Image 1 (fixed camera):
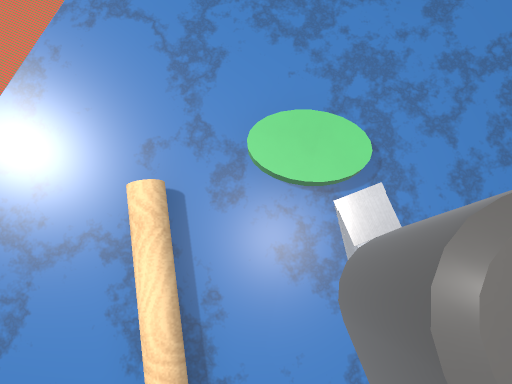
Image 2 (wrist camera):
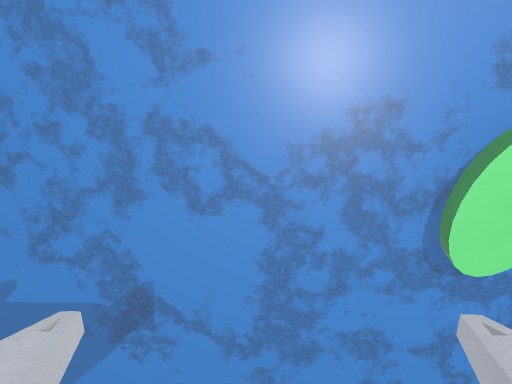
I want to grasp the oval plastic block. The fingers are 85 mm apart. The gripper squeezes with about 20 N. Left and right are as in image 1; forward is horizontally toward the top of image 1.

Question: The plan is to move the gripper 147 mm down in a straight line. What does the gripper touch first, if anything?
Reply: Nothing
